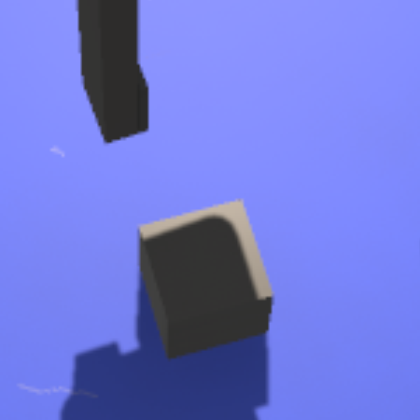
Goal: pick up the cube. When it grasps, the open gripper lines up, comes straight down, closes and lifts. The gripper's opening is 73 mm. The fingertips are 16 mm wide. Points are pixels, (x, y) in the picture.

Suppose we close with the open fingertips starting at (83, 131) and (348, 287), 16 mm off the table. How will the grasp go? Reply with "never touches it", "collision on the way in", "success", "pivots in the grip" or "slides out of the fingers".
slides out of the fingers
